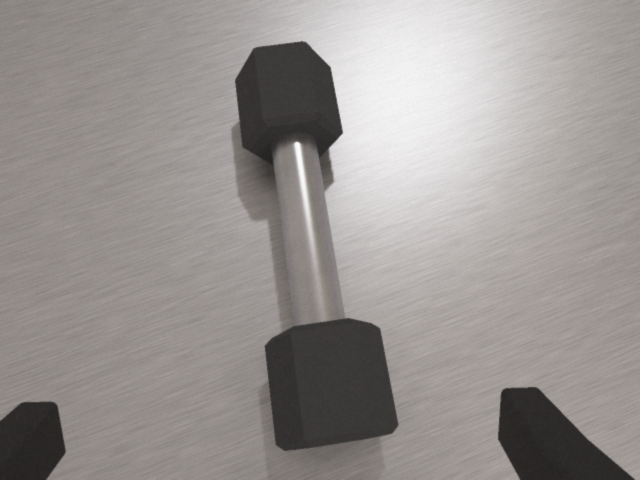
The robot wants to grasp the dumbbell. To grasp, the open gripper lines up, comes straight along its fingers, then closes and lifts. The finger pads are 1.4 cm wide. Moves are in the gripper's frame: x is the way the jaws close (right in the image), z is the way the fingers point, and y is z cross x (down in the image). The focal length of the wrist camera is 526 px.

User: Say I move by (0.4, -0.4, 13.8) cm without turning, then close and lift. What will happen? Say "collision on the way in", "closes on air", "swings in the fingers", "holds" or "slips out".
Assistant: slips out
